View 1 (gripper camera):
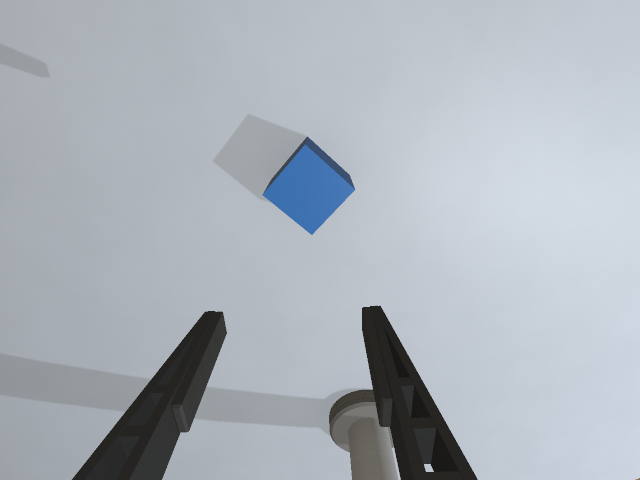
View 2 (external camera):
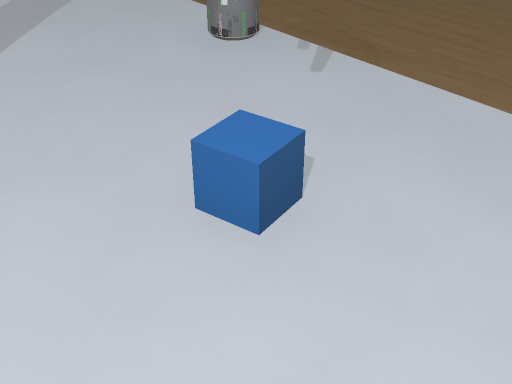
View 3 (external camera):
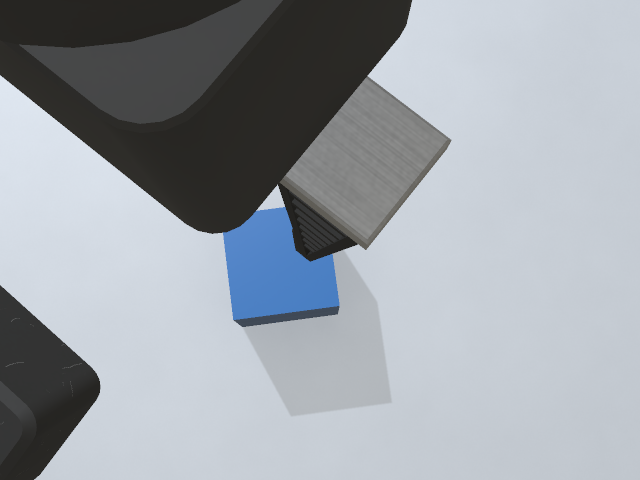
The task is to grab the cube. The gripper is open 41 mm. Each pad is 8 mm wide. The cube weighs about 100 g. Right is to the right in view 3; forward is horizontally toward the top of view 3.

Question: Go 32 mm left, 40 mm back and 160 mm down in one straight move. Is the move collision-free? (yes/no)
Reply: yes
